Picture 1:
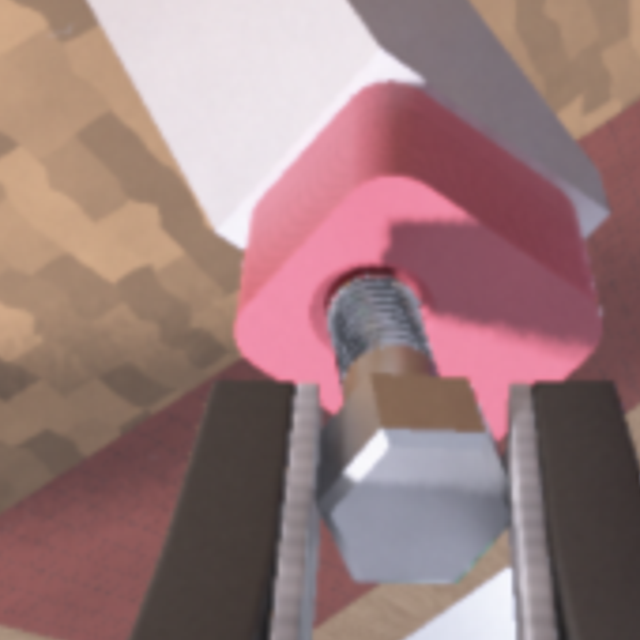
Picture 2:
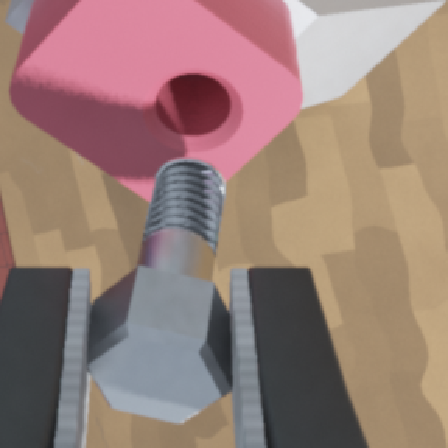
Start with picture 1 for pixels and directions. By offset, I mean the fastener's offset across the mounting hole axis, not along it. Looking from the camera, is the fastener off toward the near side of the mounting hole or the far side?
Near side
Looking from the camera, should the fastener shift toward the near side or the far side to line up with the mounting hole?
Far side
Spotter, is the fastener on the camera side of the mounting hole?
Yes
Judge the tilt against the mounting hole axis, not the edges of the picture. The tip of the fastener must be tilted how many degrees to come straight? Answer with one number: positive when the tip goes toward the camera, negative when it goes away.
+6°
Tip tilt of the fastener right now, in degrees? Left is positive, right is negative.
+7°
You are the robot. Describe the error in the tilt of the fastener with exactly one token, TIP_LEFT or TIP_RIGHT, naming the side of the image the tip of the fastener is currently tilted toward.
TIP_LEFT
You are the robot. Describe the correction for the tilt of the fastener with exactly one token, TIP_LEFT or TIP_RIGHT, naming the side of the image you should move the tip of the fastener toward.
TIP_RIGHT
